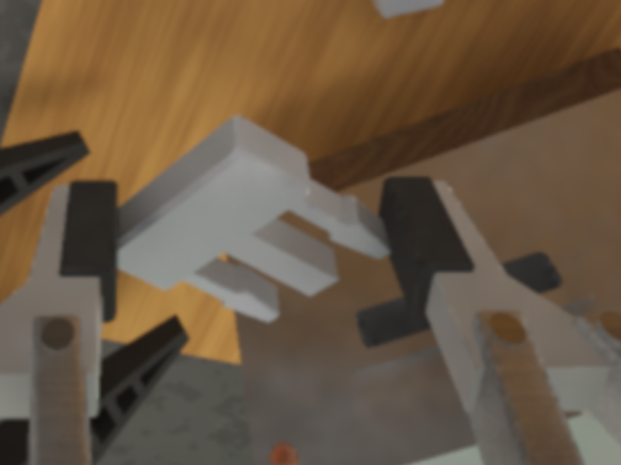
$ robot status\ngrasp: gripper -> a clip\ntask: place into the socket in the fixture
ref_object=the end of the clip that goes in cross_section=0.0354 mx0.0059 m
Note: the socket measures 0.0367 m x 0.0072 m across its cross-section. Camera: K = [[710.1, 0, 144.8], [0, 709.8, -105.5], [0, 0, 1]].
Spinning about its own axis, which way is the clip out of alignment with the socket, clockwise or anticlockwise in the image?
It's out clockwise.
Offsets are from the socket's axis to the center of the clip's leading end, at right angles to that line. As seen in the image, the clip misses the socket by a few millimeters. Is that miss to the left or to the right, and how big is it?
To the left, 18.8 mm
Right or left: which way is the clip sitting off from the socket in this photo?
left
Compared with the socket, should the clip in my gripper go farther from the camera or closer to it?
It should go closer to the camera.
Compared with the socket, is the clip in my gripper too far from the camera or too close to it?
It's too far from the camera.
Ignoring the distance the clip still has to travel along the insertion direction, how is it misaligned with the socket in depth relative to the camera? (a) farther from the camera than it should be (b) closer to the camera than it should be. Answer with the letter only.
a
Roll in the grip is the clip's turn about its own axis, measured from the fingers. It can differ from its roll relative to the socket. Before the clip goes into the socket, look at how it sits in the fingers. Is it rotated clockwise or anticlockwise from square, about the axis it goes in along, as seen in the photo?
It's rotated clockwise from square.
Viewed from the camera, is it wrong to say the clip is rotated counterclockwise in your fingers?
Yes
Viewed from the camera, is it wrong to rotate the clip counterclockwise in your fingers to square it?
No
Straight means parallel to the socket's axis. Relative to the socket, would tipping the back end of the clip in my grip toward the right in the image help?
Yes
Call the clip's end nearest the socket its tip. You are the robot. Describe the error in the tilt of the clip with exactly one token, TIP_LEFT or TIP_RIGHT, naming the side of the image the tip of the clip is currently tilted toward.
TIP_RIGHT
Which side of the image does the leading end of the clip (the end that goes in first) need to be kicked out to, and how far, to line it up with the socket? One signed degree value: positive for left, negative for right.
27°
